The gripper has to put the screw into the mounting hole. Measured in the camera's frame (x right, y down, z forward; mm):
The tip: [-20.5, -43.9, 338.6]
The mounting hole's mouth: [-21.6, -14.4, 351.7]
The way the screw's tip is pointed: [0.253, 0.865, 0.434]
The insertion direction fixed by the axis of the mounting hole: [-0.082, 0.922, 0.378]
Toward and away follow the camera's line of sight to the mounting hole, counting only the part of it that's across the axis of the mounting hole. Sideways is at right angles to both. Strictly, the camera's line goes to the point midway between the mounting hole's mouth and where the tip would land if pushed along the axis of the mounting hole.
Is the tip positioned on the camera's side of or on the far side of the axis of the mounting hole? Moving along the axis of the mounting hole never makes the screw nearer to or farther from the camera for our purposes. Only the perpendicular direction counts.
Camera's side
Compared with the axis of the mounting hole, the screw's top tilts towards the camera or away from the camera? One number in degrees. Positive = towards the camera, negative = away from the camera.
3.7
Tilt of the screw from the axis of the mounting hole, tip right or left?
Right
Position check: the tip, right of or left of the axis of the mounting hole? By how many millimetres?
Left, 2 mm
